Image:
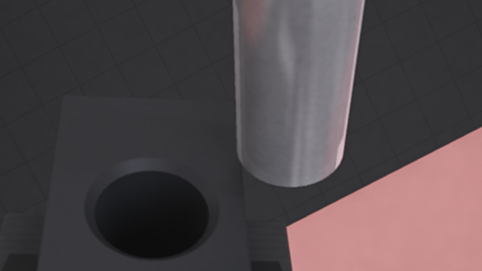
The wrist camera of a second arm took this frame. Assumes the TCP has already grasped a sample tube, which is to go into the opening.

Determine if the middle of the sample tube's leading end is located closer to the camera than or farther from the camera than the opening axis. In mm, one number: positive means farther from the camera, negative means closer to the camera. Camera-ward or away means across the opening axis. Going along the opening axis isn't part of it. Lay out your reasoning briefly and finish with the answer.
Leading end at (289, 151), opening at (152, 205)
Gap along the axis ≈ 3.4 mm
Pushed straight in, it lands at (285, 166)
Its miss has a component of 59.6 px farther from the camera
Scale that way ≈ 4.45 px/mm
Offset = 59.6 / 4.45 = 13.4 mm
So: 13.4
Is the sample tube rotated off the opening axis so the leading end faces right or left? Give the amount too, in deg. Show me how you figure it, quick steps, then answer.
Leading end at (289, 151)
20 mm back along its center line: (294, 55)
If it were straight, that would be at (314, 52)
The difference has a component of 19.7 px left
At about 7.03 px/mm, that's 19.7 / 7.03 = 2.8 mm
Its rear end leans asin(2.8 / 20) = 8° that way, so its leading end points right
So: Right, 8 deg
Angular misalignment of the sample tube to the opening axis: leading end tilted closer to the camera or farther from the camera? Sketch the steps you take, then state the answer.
If it were straight, the sample tube would be seen about 47° from end-on
It's seen about 44° from end-on
Its rear end leans 47 - 44 = 3° closer to the camera, so its leading end points farther from the camera
So: Farther
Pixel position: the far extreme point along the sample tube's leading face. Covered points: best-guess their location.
(291, 119)
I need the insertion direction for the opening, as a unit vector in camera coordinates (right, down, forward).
[-0.04, 0.64, 0.76]
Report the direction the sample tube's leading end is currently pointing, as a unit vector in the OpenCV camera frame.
[0.11, 0.63, 0.77]
